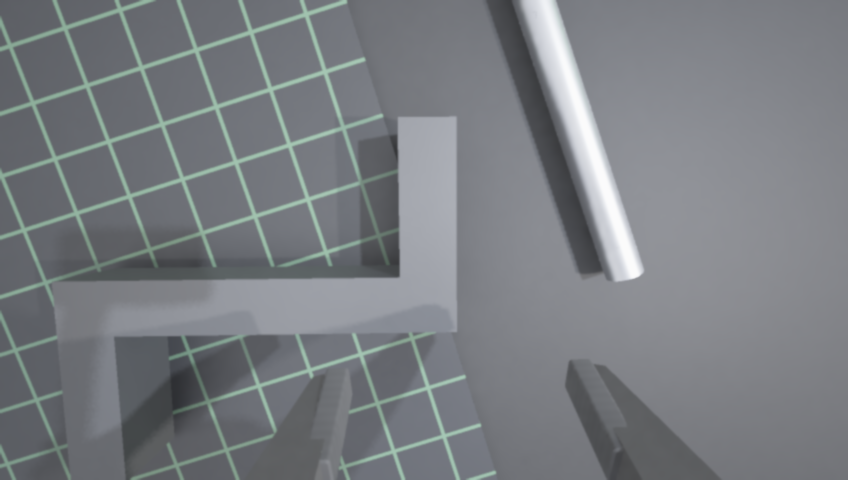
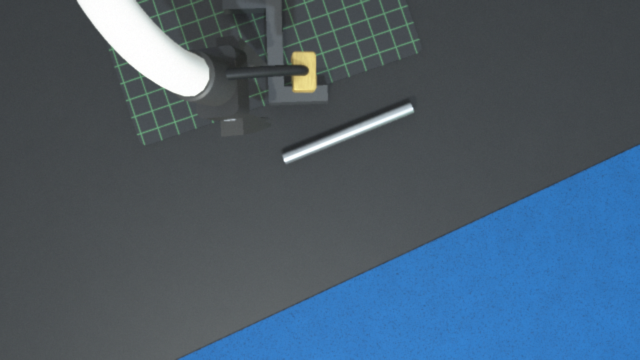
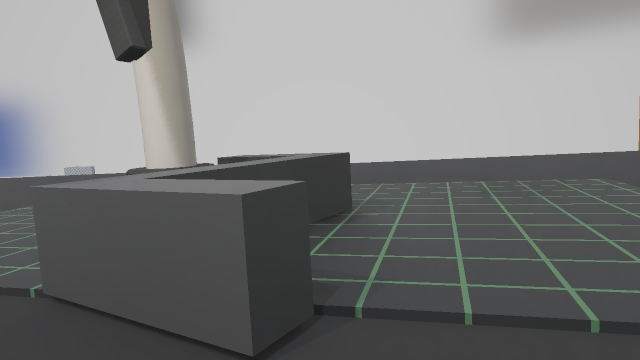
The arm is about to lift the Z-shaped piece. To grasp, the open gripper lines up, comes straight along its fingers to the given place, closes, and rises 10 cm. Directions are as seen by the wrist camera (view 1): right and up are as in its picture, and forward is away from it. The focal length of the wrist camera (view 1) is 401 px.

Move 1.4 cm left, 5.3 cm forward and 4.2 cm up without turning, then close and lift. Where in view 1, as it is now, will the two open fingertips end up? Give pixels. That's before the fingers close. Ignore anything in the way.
(340, 239) and (489, 234)

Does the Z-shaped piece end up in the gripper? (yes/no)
yes
